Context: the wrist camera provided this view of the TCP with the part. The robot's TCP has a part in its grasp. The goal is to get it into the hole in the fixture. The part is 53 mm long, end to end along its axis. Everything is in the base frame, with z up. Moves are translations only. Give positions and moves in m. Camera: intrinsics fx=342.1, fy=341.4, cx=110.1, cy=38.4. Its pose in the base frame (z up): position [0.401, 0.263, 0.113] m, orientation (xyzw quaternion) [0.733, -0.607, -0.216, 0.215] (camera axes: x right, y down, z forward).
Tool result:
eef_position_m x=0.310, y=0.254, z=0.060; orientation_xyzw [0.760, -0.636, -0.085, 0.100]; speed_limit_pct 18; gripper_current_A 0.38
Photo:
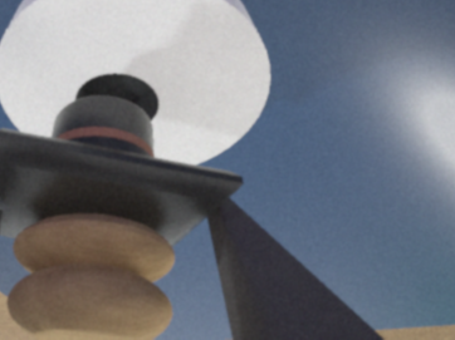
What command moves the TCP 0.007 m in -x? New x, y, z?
x=0.303, y=0.254, z=0.060
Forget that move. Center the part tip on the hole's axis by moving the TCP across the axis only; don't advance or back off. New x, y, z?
x=0.300, y=0.249, z=0.060
